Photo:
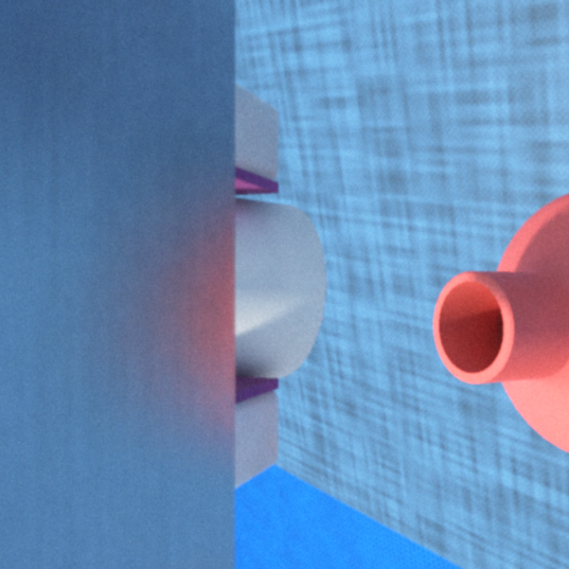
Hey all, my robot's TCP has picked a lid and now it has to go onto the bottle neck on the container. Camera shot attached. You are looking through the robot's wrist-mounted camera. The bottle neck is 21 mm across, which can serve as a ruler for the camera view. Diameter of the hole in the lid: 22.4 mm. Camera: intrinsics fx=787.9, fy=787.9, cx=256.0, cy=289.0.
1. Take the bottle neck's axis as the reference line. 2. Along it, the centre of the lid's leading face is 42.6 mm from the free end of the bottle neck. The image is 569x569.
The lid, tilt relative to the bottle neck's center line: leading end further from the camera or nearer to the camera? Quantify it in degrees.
further, 0.3 degrees
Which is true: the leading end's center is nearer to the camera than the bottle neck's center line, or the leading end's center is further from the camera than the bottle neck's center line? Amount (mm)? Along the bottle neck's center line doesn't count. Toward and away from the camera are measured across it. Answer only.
nearer, 3.5 mm
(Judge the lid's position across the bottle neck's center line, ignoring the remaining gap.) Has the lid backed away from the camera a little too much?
No
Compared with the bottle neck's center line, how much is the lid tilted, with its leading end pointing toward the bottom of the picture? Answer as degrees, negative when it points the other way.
3.8
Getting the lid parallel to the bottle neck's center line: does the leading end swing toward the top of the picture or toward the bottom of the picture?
up
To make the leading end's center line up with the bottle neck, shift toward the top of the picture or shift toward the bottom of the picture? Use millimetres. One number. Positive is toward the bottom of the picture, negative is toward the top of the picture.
6.7
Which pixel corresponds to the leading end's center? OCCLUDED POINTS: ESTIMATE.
(279,291)
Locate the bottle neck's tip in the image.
(469,327)
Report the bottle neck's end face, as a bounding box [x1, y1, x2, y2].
[433, 273, 510, 381]
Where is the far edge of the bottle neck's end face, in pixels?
(433,326)
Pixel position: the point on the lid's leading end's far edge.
(240,293)
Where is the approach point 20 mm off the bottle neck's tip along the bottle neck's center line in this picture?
(383,329)
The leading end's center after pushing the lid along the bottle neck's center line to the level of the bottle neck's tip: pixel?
(482,290)
